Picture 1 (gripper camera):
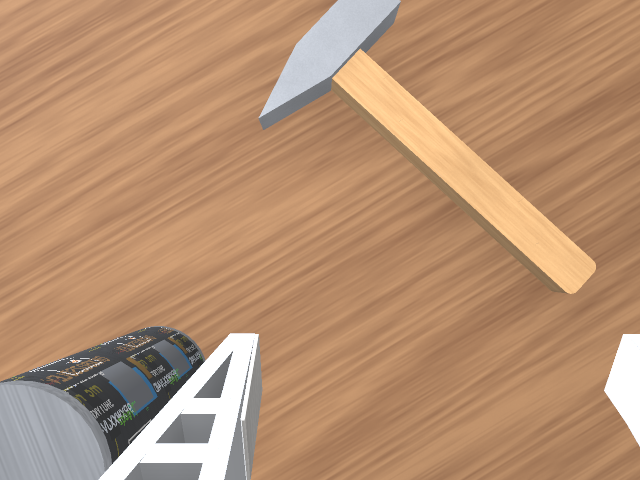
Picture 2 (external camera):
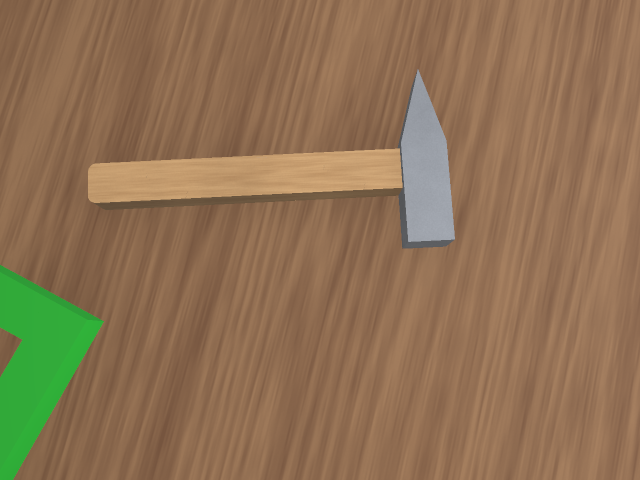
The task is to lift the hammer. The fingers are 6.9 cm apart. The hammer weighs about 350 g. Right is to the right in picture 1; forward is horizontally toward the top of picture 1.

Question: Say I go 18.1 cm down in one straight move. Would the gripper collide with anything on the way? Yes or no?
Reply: Yes
